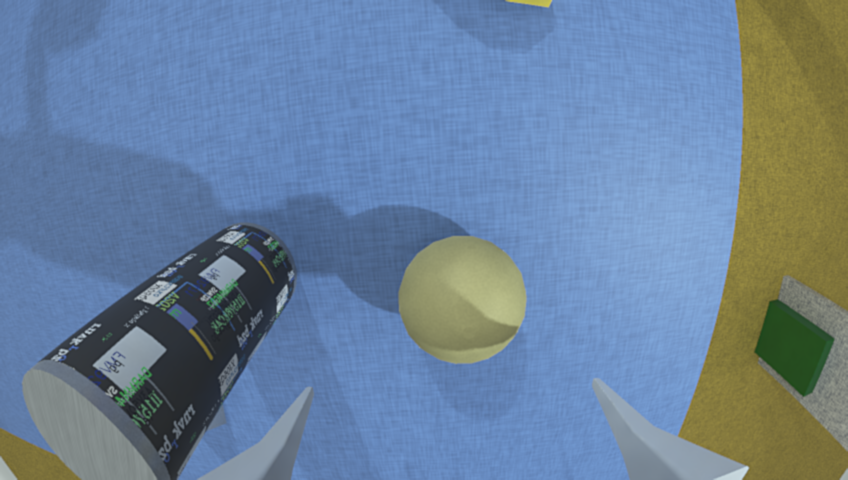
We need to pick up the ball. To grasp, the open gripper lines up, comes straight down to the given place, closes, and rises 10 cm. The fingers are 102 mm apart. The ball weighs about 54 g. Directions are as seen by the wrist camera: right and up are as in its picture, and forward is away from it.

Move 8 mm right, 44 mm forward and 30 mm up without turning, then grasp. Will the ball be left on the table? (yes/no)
no

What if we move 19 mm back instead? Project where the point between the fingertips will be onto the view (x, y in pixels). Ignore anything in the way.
[461, 415]

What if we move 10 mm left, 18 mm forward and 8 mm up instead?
[428, 355]

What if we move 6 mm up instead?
[456, 375]
